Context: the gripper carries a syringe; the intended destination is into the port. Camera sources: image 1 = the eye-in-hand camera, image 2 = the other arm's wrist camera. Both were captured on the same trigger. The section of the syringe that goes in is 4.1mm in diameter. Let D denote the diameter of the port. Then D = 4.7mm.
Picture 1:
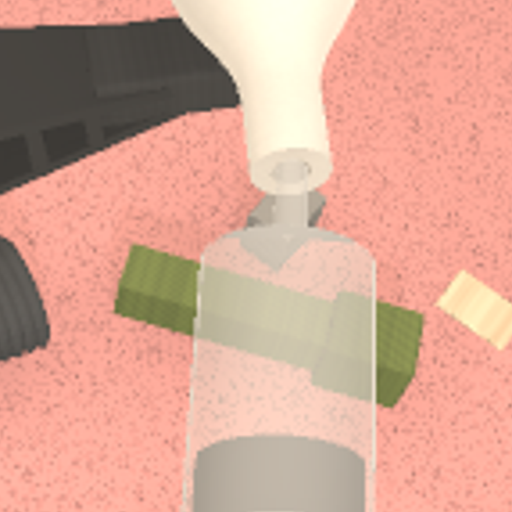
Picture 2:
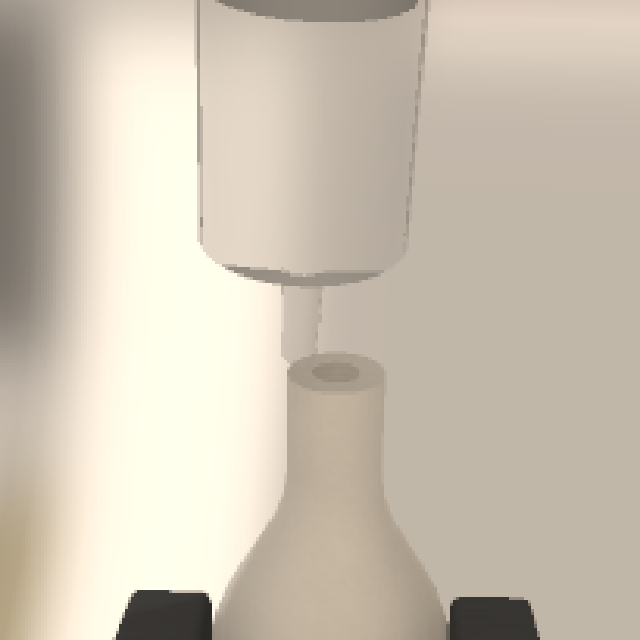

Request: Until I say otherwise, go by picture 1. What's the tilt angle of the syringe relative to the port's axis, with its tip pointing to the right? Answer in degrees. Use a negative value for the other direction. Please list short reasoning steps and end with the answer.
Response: Tip at [292, 166]
30 mm back along its center line: [282, 414]
If it were straight, that would be at [325, 410]
The difference has a component of 43.1 px to the left
At about 9.71 px/mm, that's 43.1 / 9.71 = 4.4 mm
Its tail end leans asin(4.4 / 30) = 8° that way, so its tip points to the right
Answer: 8
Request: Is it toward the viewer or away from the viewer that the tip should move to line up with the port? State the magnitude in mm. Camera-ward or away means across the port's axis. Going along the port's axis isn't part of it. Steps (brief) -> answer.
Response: Picture 1: tip at [292, 166], port at [291, 172]
Picture 2: tip at [299, 355], port at [336, 372]
Let g be the gap along the axis, d the offset away from picture 1's camera, and s the offset to the right in picture 1
s ≈ 0.2 mm
In picture 1 it looks -0.6 mm out along the axis: 0.83 g + 0.55 d = -0.6
In picture 2 it looks -3.7 mm across the axis (right is positive): 0.99 d - 0.11 s = -3.7
Solving: g = 1.7 mm, d = -3.7 mm
Answer: Away, 3.7 mm
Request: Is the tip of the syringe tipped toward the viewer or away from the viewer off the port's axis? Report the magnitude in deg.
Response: Toward, 1°
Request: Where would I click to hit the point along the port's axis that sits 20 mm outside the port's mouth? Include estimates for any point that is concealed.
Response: [311, 324]
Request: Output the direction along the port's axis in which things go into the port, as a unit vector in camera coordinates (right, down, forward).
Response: [-0.14, -0.89, 0.44]
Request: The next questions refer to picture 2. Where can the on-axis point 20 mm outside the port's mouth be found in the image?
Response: [341, 176]
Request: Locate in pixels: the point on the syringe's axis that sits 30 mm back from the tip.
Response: [310, 57]
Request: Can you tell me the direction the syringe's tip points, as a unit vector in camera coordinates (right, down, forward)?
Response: [-0.07, 0.87, 0.49]
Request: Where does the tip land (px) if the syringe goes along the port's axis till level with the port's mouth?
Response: [299, 372]
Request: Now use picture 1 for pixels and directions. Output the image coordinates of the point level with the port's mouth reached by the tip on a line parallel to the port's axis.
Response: [291, 153]
